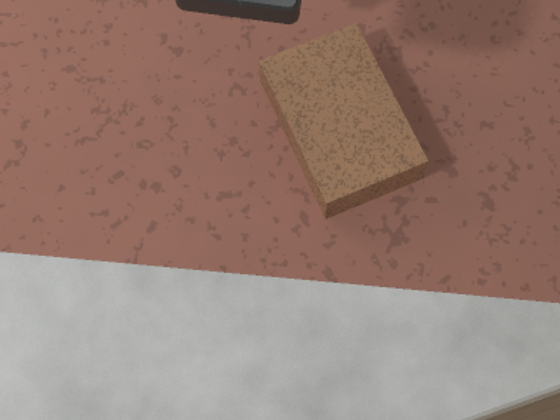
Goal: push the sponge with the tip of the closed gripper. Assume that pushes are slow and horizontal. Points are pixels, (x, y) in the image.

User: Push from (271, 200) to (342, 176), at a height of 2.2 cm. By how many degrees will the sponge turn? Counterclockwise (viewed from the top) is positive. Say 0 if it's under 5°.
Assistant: 18

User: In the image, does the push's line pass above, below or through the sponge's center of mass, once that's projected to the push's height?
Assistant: Below it

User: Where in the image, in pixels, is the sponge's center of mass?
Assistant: (341, 119)

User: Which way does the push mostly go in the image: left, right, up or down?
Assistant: right
